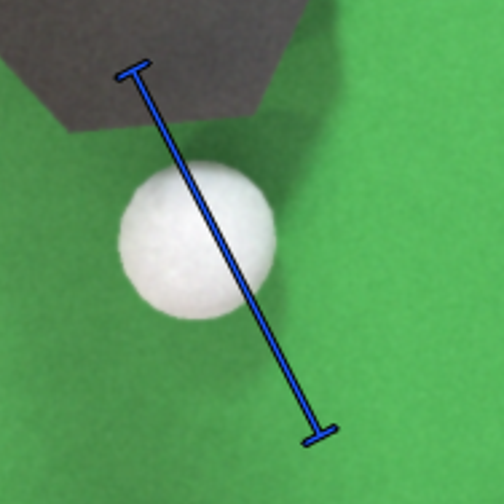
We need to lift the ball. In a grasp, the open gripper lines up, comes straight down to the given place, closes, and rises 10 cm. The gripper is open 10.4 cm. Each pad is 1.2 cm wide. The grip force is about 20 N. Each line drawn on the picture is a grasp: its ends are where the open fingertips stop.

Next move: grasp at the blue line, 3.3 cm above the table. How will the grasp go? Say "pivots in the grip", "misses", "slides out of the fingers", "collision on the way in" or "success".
slides out of the fingers
